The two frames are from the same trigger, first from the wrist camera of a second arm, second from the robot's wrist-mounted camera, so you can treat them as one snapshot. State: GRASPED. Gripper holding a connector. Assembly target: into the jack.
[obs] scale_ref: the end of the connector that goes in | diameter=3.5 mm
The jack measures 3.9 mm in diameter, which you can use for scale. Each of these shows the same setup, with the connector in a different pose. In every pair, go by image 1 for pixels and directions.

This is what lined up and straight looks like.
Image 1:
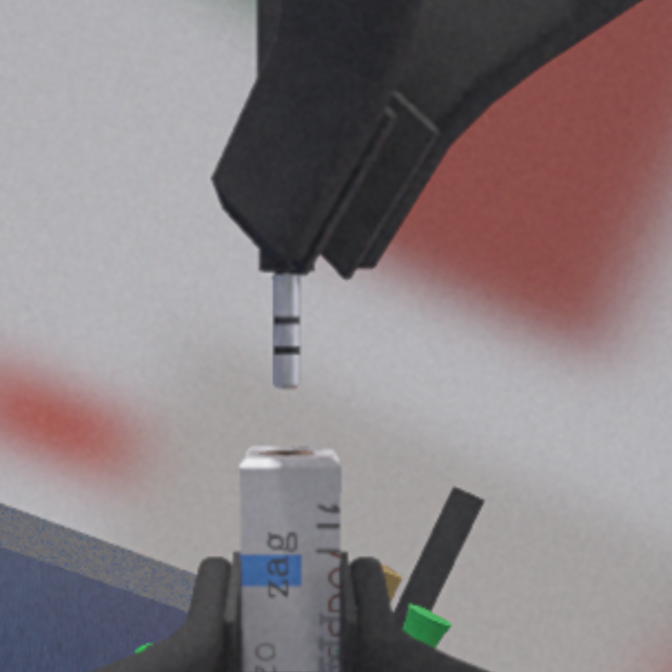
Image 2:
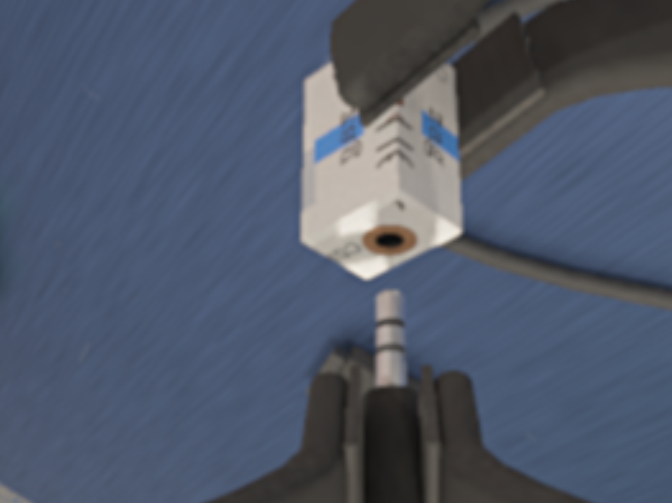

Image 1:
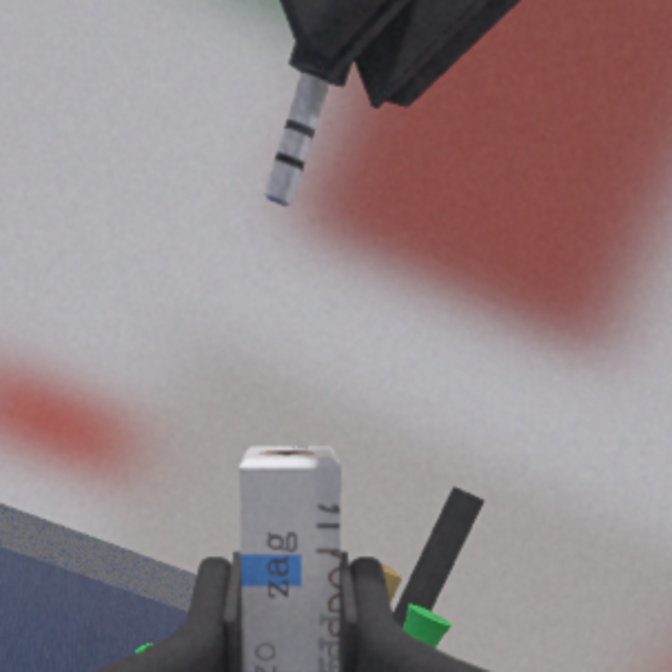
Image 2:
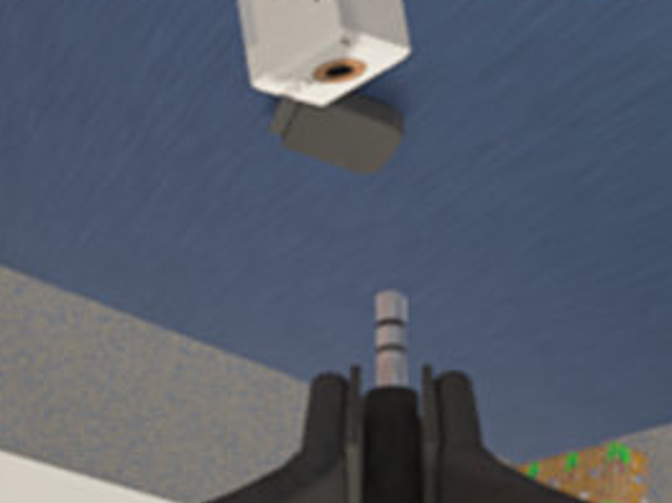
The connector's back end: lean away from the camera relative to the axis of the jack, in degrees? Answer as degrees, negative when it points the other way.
-7

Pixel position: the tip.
[276, 203]

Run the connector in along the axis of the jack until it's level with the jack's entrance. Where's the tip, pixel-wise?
[277, 454]

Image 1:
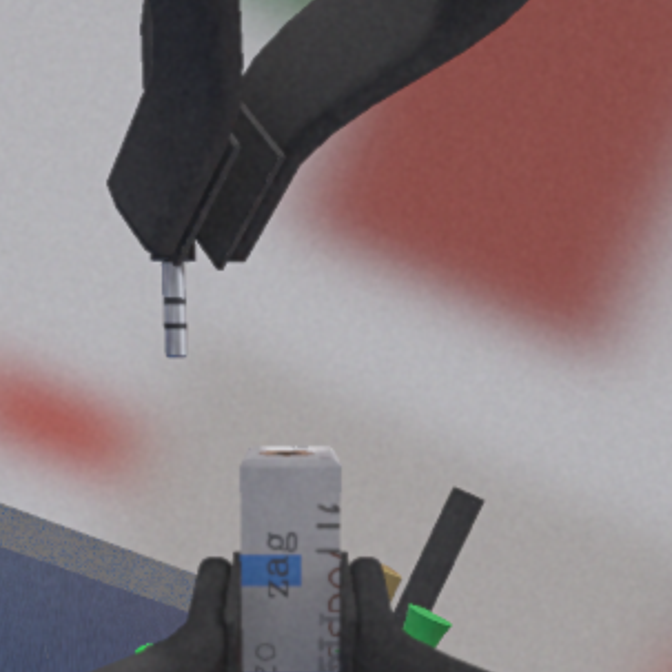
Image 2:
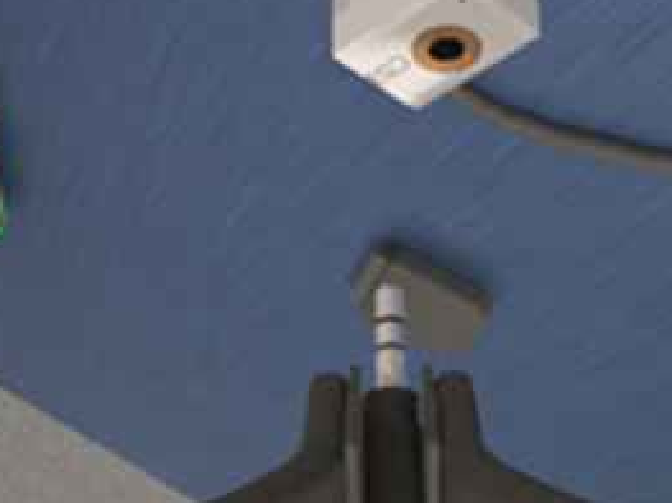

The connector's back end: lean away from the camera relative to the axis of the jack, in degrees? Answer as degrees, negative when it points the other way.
0

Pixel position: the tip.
[176, 358]

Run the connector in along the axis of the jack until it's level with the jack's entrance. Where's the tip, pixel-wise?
[179, 435]
